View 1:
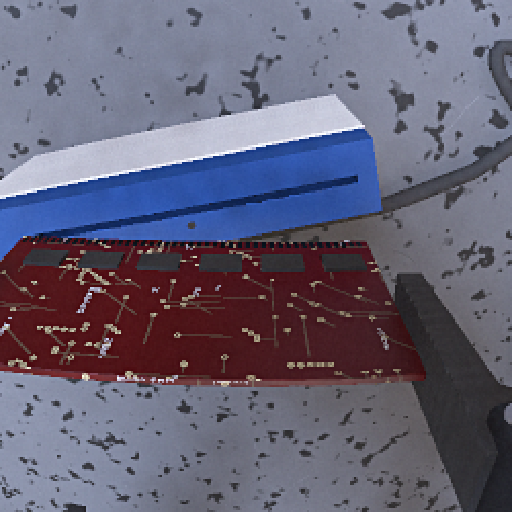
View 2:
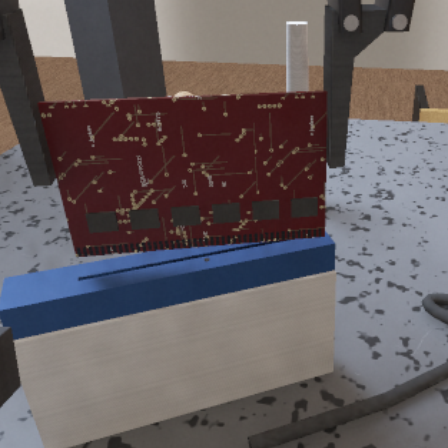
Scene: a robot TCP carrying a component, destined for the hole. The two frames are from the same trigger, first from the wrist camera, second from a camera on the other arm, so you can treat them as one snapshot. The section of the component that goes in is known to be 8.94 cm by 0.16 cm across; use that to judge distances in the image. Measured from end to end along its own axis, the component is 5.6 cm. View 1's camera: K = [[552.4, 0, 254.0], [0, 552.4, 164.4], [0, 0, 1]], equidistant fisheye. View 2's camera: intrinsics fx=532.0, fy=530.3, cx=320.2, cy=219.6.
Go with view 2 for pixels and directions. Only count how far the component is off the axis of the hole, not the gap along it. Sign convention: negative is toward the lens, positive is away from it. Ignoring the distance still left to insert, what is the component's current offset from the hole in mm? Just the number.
-5.8
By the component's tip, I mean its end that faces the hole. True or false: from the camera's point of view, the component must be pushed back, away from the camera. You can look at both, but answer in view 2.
True
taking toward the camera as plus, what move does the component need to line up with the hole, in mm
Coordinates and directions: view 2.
-5.8 mm
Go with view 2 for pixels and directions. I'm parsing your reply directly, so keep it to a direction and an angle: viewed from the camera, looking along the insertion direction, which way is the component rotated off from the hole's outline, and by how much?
clockwise 12°
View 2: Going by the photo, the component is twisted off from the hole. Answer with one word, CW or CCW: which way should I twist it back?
CCW
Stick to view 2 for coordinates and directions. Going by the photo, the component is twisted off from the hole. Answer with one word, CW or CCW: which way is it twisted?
CW
